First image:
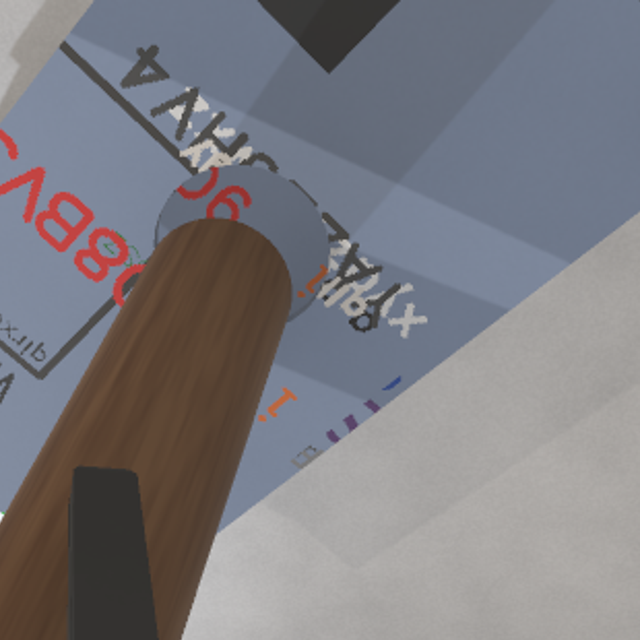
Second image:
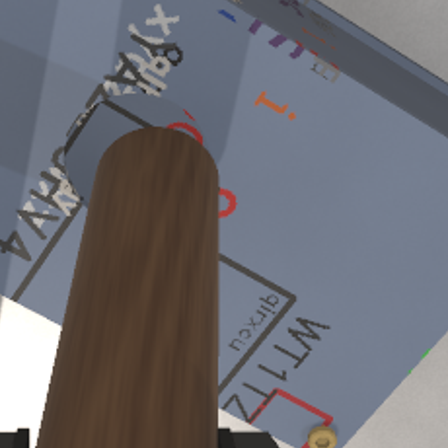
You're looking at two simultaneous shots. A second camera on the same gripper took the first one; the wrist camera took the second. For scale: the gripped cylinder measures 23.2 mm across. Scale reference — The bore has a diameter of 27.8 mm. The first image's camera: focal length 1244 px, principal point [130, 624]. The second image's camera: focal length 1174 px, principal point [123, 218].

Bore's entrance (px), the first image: [240, 252]
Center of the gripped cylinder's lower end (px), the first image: [217, 291]
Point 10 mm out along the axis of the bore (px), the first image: [228, 282]
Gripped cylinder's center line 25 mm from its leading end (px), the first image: [184, 366]
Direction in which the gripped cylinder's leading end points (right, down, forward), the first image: [0.24, -0.62, 0.74]
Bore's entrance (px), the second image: [136, 161]
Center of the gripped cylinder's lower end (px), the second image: [157, 183]
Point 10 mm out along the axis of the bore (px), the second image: [136, 184]
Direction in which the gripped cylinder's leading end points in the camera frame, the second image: [0.07, -0.47, 0.88]
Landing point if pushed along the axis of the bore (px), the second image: [156, 169]
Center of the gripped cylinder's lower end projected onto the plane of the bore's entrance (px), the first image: [225, 272]
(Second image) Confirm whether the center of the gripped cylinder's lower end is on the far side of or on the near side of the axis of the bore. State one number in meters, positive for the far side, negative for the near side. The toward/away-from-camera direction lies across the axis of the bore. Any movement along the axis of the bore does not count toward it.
0.002
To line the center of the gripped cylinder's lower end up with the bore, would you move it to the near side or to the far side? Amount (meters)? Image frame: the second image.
0.002 m to the near side
